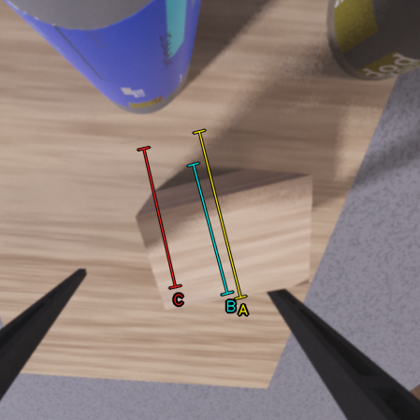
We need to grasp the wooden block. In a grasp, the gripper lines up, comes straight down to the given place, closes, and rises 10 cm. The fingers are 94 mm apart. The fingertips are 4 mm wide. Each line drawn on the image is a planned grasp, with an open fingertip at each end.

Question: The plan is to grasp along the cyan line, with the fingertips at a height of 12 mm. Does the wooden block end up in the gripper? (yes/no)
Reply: yes
